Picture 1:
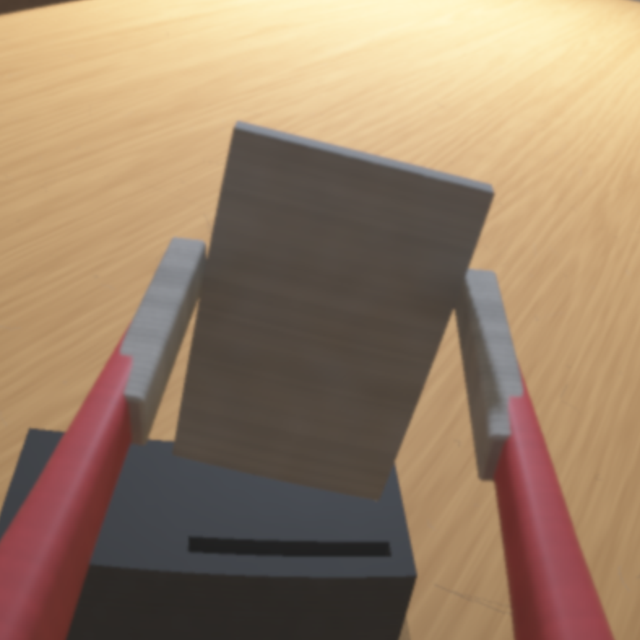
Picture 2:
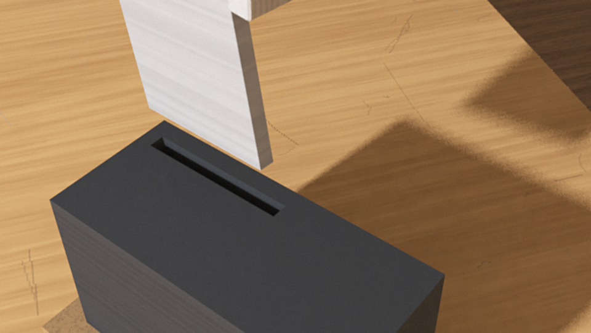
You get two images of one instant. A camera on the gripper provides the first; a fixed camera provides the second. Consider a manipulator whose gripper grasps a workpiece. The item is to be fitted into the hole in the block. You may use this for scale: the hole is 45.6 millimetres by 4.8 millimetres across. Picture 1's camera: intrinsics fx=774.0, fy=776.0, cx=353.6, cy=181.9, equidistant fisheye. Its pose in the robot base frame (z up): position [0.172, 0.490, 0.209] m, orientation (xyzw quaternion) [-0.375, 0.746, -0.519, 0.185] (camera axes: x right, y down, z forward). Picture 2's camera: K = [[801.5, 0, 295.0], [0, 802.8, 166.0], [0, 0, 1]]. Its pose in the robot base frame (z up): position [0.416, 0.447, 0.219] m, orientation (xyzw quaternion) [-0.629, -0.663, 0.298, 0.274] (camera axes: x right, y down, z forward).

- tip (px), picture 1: (276, 474)
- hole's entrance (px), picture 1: (290, 548)
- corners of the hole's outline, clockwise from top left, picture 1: (188, 536), (389, 541), (391, 556), (187, 552)
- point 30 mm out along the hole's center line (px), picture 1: (299, 455)
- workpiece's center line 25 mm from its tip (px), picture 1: (301, 385)
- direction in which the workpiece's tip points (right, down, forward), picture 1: [-0.25, 0.90, 0.37]
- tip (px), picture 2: (207, 133)
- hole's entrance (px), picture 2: (214, 174)
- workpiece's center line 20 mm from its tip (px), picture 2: (191, 64)
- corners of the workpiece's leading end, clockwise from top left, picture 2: (149, 108), (161, 101), (273, 162), (260, 171)
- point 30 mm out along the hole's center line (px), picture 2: (205, 85)
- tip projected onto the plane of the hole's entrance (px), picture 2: (213, 190)
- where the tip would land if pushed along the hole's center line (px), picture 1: (272, 532)
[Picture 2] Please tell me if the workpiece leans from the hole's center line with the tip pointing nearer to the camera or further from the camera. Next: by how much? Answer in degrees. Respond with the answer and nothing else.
6° nearer
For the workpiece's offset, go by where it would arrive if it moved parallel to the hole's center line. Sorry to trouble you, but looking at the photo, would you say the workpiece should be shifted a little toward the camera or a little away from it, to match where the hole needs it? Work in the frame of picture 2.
away
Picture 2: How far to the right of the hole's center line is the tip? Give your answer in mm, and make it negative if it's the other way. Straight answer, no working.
-0.8
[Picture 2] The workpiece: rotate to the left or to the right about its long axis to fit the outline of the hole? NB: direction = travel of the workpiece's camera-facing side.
right
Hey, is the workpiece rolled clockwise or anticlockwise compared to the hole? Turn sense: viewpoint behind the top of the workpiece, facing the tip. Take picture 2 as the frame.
clockwise
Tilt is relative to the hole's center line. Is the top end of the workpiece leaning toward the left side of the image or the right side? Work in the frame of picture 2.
Left side
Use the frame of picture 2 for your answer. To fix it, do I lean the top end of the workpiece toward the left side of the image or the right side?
Right side
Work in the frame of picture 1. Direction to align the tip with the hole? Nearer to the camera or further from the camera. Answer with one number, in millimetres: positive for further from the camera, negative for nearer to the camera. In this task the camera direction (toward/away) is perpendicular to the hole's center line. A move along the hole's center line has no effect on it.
-4.3
